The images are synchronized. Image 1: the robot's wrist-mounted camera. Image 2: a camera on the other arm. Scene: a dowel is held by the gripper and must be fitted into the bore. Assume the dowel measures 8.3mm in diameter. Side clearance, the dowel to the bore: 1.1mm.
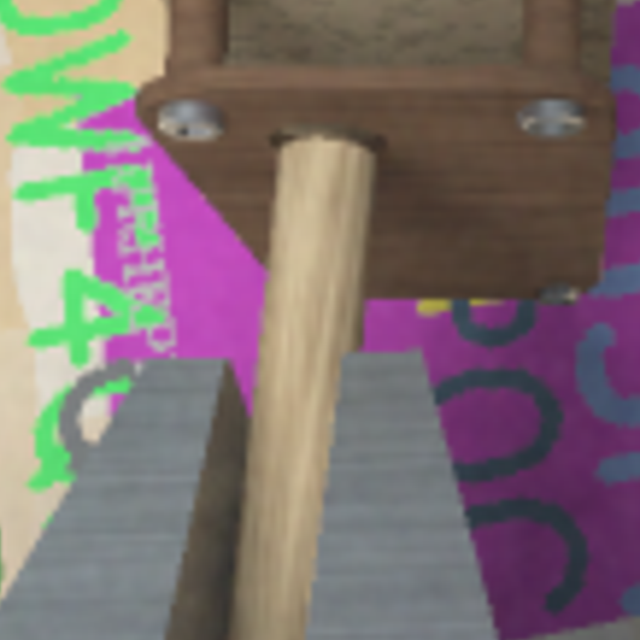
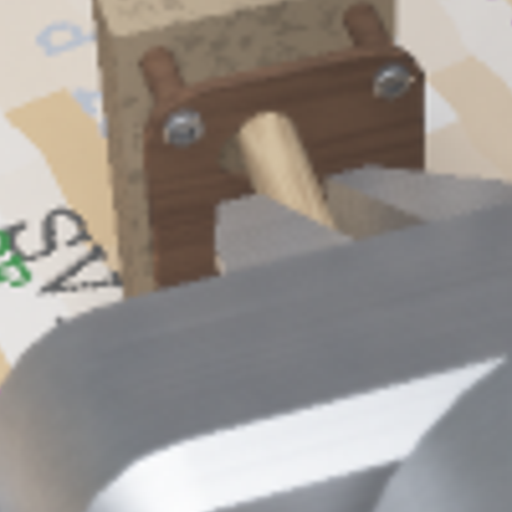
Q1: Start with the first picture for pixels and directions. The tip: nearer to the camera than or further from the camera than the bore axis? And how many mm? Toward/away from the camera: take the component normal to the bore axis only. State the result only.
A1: Nearer, 5.3 mm
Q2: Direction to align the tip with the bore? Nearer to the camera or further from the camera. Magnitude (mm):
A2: Further, 5.3 mm
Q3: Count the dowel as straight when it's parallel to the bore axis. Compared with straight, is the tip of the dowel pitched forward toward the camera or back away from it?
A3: The tip is pitched back away from the camera.
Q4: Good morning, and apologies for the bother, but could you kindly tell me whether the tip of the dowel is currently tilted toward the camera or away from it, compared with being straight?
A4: Away
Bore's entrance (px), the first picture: x=329, y=142
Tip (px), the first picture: x=330, y=148
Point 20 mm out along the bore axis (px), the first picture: x=321, y=365
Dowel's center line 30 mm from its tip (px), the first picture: x=295, y=500
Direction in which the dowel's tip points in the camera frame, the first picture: [0.03, -0.94, 0.35]
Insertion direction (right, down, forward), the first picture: [-0.01, -0.97, 0.26]
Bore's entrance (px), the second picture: x=254, y=152
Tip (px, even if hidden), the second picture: x=264, y=133
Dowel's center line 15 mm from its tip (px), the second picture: x=291, y=199
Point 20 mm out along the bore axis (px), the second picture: x=296, y=249
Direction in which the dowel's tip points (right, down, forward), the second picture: [-0.24, -0.68, 0.70]
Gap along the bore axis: 2.2 mm
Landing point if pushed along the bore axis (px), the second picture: x=259, y=123
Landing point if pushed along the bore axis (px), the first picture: x=331, y=123
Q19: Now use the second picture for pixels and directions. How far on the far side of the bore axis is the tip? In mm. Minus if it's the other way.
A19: -4.8
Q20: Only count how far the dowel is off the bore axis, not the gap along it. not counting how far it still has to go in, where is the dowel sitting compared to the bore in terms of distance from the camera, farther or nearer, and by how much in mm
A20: nearer, 4.8 mm
